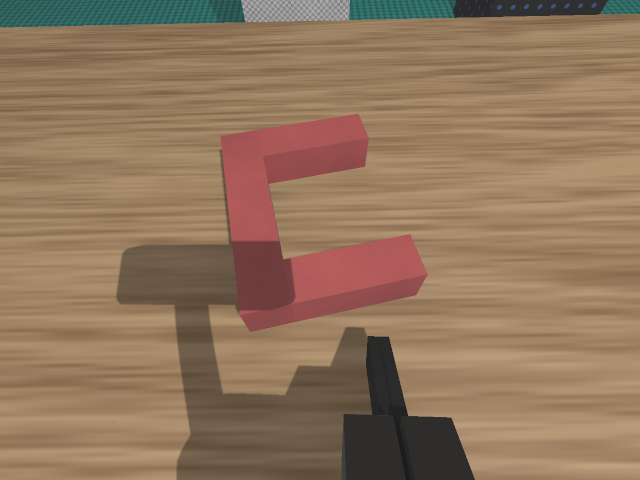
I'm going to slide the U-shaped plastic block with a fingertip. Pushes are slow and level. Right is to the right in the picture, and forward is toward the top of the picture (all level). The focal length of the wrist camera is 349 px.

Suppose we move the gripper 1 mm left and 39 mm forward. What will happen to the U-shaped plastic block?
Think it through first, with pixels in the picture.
The push goes from (376, 348) to (368, 264).
In the picture, it goes mostly up.
The center of mass is at (294, 212). Projected to the push's height, it's at (294, 207).
The push's line passes right of the center of mass.
Pushing up, right of the center of mass, turns it counterclockwise.
Answer: It slides, and turns counterclockwise by about 10° (seen from above).

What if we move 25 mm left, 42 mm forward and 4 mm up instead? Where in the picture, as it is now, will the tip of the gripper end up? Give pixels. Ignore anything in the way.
(316, 254)

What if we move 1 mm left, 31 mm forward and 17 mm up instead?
(373, 261)

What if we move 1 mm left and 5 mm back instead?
(375, 361)
